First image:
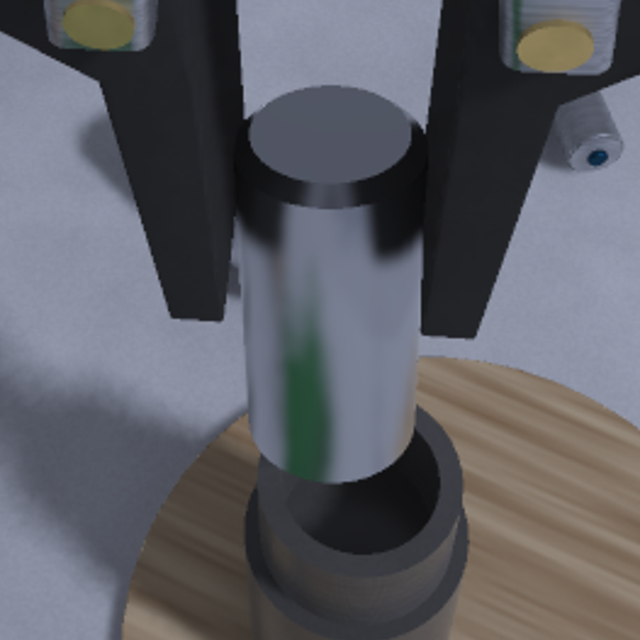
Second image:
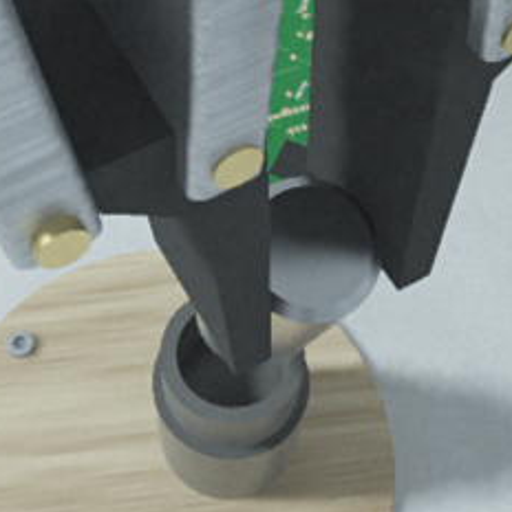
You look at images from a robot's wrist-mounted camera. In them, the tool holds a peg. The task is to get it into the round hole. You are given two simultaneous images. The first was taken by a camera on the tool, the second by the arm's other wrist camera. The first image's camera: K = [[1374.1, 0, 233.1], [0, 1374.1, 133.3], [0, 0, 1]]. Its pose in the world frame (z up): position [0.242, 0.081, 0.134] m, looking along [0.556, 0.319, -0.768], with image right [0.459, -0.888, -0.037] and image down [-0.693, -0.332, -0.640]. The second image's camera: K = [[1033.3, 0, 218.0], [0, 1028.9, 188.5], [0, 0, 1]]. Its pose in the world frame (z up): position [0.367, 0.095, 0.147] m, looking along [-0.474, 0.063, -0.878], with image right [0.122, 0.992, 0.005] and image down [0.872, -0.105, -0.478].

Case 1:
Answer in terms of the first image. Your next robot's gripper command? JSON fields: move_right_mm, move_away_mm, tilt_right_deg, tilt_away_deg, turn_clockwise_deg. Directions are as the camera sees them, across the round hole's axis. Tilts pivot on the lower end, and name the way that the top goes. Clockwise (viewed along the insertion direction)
{"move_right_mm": 3.6, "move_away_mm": 0.4, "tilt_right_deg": 2, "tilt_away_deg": -13, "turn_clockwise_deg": 0}
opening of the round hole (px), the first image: x=359, y=477
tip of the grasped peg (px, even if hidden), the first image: x=331, y=425
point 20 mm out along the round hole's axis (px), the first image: x=366, y=393
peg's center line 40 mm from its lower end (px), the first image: x=330, y=137
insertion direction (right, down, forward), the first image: [0.04, 0.64, 0.77]
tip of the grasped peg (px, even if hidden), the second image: x=252, y=312
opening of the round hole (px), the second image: x=232, y=352
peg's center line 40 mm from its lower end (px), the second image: x=310, y=246
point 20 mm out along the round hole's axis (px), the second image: x=234, y=307
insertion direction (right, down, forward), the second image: [-0.01, 0.48, 0.88]
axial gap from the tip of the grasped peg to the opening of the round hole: 13.0 mm
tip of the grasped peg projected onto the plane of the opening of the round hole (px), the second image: x=250, y=341
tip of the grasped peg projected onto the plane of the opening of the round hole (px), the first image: x=329, y=478
